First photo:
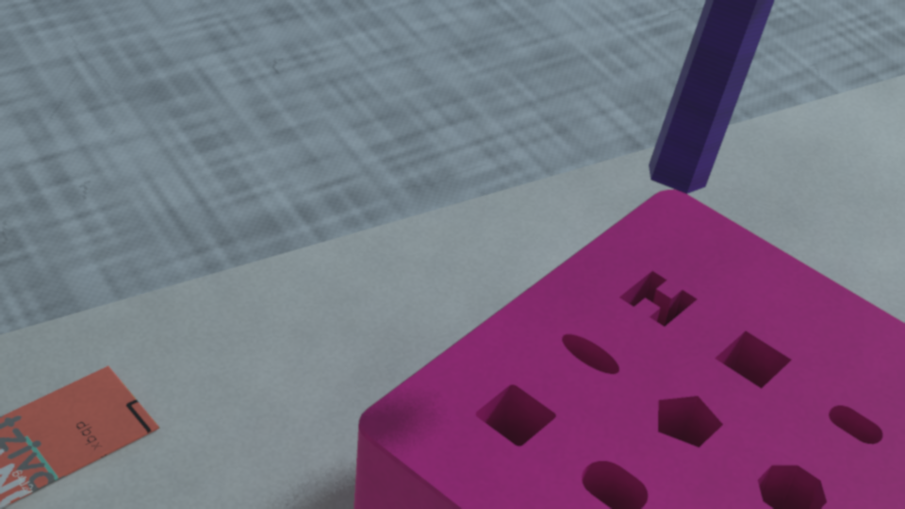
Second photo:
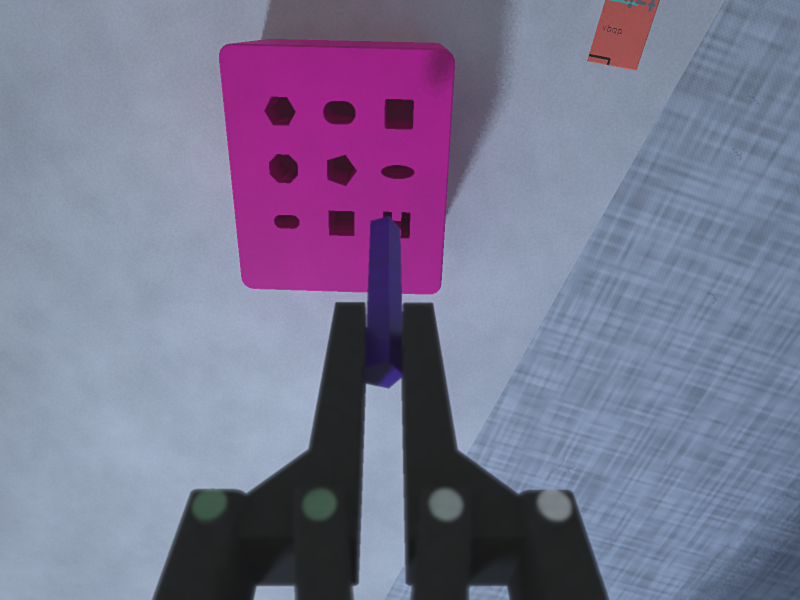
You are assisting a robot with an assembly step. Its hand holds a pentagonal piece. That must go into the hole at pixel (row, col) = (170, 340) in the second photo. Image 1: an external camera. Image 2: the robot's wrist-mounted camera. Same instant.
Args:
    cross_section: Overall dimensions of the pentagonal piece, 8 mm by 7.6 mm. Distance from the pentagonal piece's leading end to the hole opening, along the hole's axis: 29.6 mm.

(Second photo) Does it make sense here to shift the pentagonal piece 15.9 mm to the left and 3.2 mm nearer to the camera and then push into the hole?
No. Swing the pentagonal piece's rear end 7.4 degrees to the left and 16.3 degrees nearer to the camera, pivoting on its tip. Then make that move, and slide it straight in.

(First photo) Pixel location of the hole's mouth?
(687, 419)

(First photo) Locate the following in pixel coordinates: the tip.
(674, 178)

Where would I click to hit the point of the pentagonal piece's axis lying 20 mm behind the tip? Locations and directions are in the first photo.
(725, 36)

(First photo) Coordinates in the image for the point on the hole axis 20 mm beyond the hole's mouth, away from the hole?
(717, 316)

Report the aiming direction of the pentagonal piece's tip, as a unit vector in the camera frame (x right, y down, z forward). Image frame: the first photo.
[-0.25, 0.86, 0.45]

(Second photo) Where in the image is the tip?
(383, 228)

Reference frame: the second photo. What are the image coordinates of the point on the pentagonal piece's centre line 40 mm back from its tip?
(382, 345)

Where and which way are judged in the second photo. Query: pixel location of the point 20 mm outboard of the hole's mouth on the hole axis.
(331, 188)

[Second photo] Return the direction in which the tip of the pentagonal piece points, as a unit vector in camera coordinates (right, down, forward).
[-0.01, -0.69, 0.72]

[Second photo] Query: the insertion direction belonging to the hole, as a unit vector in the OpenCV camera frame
[0.03, -0.44, 0.90]

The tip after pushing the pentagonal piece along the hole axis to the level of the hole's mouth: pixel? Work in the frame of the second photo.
(388, 197)

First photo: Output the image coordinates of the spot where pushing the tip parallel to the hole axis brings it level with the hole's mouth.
(637, 336)

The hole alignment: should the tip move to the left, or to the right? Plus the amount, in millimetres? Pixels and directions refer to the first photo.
Right, 9.6 mm

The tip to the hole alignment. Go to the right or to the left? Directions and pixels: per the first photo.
Right

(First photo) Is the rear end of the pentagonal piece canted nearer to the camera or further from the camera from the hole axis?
Further

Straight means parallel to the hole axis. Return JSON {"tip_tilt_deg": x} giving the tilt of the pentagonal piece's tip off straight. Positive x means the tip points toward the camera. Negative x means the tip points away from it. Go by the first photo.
{"tip_tilt_deg": 17.1}
